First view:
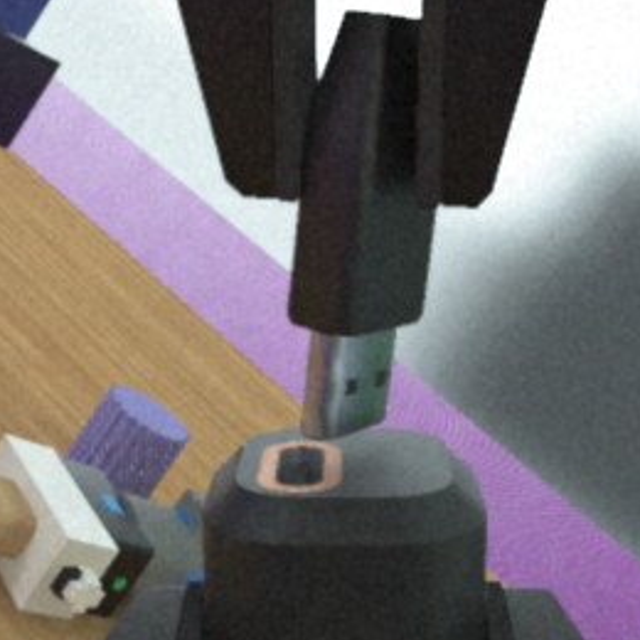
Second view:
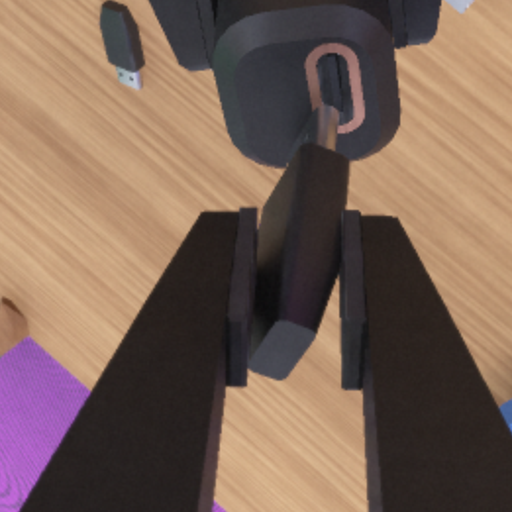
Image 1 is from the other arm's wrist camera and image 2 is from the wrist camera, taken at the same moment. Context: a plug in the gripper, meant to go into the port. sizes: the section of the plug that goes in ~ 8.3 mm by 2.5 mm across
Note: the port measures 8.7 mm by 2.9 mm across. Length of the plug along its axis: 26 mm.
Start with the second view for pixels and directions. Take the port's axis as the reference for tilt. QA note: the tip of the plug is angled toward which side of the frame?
Right
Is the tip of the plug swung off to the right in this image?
Yes.
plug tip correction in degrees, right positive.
-7
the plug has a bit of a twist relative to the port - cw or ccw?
cw
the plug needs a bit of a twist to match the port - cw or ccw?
ccw
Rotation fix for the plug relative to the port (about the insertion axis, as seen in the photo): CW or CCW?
CCW
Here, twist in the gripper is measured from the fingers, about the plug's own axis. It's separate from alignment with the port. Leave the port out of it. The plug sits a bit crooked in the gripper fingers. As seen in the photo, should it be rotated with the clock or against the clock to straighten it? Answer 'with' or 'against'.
against
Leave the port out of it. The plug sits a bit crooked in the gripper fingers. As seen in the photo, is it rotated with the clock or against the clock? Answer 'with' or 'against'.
with
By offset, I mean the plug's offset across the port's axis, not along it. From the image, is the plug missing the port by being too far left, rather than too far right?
Yes
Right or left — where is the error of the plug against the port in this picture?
Left
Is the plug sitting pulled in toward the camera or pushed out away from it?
Pushed out away from the camera, 4.3 mm.
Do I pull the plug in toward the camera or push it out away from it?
Pull it in toward the camera, 4.3 mm.
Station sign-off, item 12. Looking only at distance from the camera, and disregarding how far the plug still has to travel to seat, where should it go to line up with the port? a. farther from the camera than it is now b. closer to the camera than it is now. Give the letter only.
b
